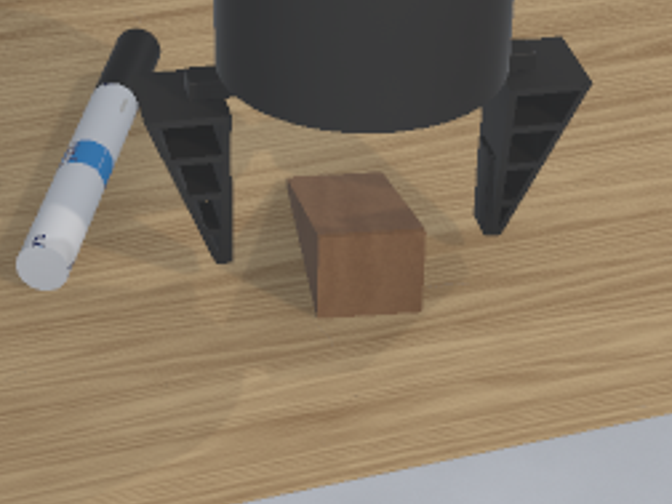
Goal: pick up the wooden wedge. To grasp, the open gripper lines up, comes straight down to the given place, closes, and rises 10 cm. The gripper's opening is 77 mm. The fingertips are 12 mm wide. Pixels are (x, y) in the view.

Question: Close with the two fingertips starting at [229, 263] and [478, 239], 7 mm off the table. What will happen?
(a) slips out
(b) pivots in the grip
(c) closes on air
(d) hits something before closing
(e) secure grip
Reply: e
